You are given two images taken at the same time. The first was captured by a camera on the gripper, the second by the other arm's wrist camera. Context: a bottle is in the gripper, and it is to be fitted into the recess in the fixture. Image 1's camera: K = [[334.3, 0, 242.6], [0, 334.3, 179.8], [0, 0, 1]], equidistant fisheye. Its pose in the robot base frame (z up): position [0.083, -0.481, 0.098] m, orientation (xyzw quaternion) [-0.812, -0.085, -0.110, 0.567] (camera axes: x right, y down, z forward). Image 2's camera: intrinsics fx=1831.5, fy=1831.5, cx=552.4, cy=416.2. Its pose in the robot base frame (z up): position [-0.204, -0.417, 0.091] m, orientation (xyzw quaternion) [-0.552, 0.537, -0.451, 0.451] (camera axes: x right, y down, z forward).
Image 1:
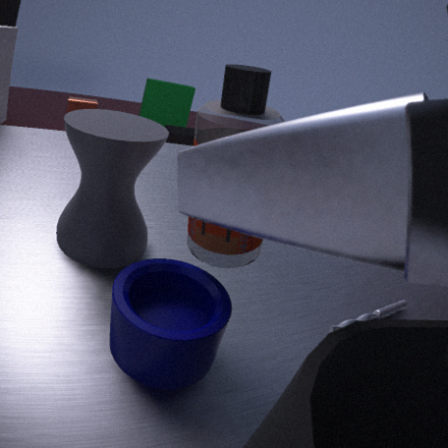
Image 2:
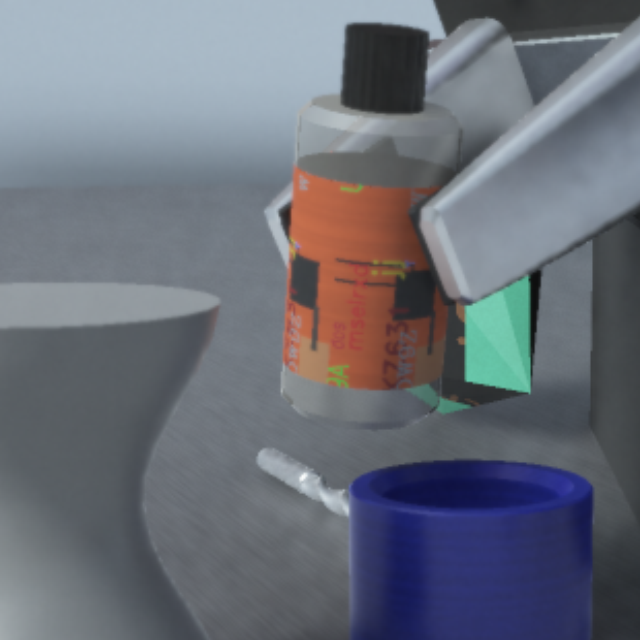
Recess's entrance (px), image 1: [173, 294]
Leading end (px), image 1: [223, 248]
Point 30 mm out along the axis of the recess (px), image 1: [192, 213]
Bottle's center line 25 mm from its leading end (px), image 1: [232, 185]
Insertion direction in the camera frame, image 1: [-0.27, 0.90, 0.33]
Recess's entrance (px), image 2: [471, 484]
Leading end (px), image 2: [359, 407]
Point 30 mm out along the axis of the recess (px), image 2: [472, 296]
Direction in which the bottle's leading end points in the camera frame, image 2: [-0.10, 0.94, 0.32]
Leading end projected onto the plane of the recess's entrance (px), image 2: [360, 465]
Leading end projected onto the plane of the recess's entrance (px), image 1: [216, 269]
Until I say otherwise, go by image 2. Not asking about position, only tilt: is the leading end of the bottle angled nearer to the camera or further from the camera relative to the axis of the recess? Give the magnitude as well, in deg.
8 deg further
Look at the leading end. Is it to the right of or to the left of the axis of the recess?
Left
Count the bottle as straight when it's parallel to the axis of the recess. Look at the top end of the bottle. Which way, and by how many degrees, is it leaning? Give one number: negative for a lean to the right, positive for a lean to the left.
-5°
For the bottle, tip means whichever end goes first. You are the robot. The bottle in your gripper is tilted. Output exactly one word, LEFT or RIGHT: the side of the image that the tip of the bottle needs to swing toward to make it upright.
RIGHT
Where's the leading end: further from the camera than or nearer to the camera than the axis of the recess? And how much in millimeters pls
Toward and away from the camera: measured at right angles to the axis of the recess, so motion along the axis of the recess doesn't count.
14.4 mm further
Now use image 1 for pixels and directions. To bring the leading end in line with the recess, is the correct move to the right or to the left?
Left
